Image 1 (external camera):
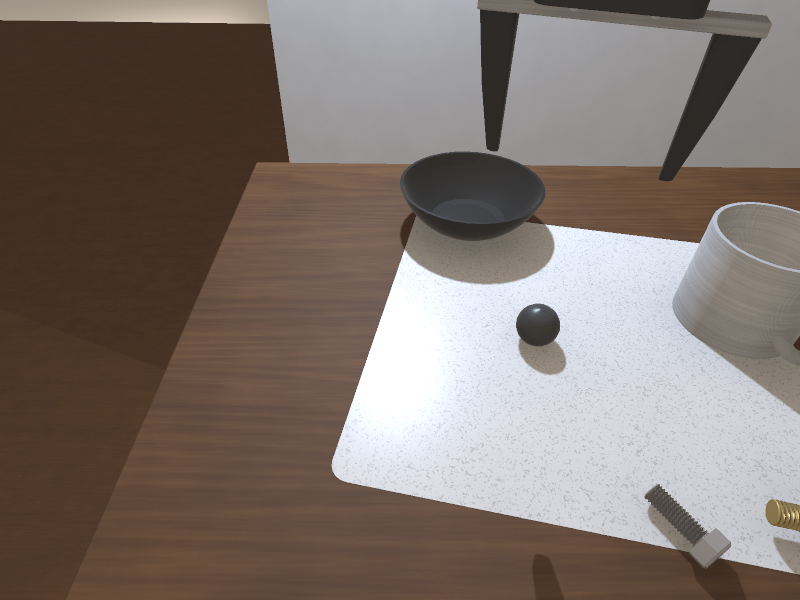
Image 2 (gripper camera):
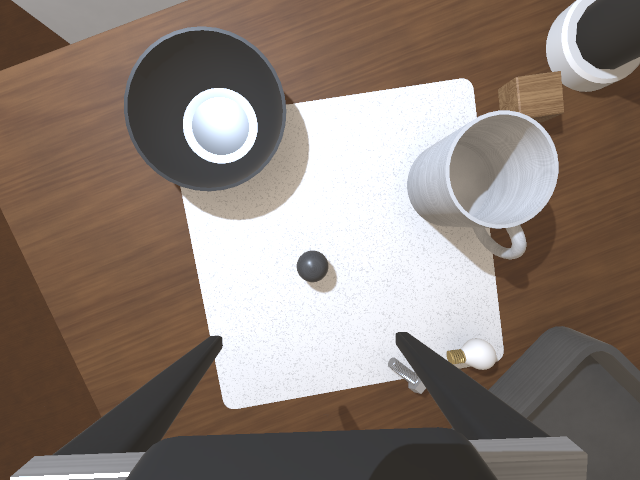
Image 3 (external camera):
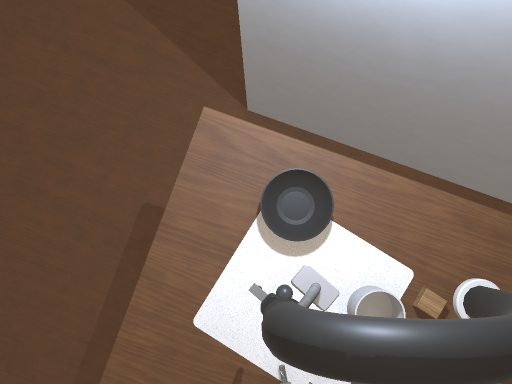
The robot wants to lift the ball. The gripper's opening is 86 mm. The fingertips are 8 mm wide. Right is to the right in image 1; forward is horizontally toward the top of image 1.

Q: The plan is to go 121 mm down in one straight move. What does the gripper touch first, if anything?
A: Nothing
